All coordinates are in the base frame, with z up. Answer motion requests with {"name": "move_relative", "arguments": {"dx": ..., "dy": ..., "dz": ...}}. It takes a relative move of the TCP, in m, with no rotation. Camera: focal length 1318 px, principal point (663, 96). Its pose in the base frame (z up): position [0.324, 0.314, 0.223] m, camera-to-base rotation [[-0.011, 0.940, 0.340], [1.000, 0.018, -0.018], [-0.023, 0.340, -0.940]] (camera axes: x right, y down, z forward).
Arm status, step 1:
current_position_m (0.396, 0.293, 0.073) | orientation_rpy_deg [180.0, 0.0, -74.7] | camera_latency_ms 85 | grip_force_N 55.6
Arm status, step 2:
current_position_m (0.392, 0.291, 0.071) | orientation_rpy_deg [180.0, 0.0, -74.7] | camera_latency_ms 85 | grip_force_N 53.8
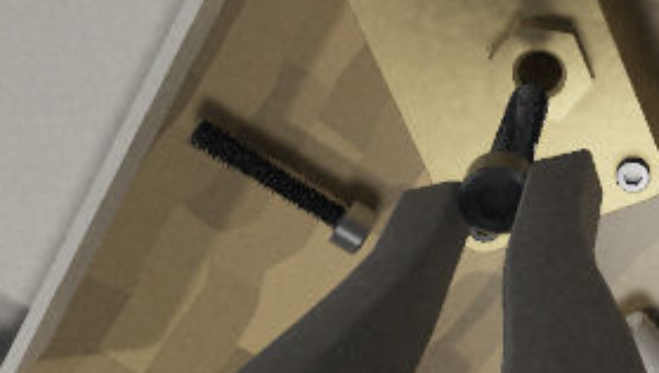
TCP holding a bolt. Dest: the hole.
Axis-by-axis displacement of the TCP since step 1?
(-0.004, -0.002, -0.002)
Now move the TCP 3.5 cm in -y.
{"name": "move_relative", "arguments": {"dx": 0.000, "dy": -0.035, "dz": 0.000}}
